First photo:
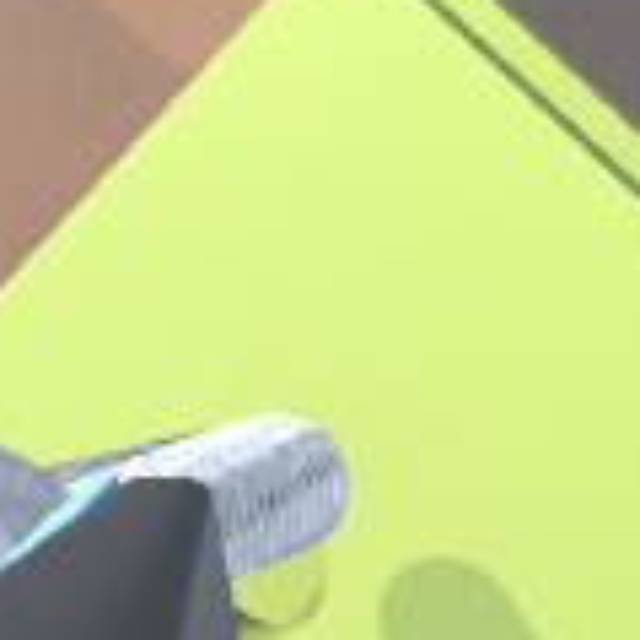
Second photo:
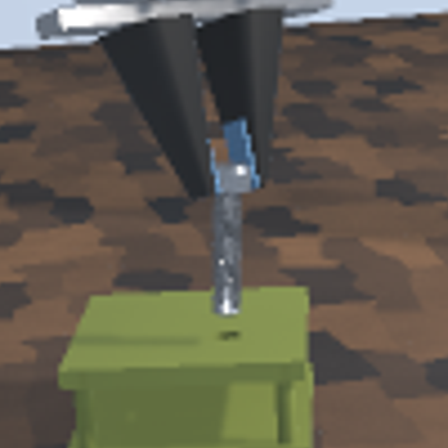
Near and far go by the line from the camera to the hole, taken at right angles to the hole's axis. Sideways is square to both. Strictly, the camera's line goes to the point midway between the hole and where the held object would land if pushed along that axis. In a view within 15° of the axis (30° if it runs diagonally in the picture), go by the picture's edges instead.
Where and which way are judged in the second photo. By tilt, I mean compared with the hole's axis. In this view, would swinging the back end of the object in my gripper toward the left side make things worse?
No
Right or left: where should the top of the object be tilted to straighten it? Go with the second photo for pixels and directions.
left
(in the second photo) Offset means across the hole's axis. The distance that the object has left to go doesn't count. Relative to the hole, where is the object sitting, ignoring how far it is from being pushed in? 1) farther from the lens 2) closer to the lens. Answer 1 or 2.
2
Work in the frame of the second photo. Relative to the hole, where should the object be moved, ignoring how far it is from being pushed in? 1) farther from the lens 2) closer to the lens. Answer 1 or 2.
1
